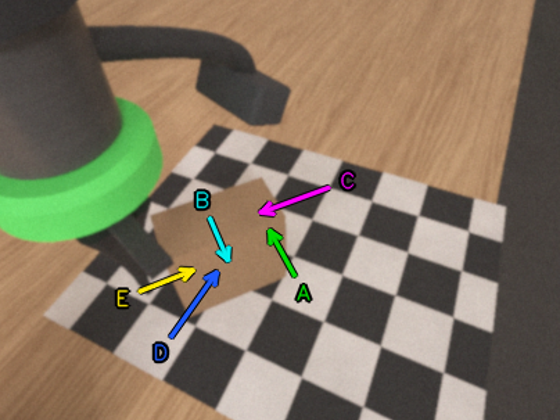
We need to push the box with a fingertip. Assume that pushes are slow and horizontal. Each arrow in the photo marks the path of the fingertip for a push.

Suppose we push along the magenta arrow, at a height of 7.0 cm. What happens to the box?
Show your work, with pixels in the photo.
The push goes from [328, 187] to [261, 212].
In the photo, it goes mostly left.
The center of mass is at [224, 248]. Projected to the push's height, it's at [219, 227].
The push's line passes through the center of mass.
Pushing left, through the center of mass, slides it with almost no turn.
Answer: It slides along with almost no turn.
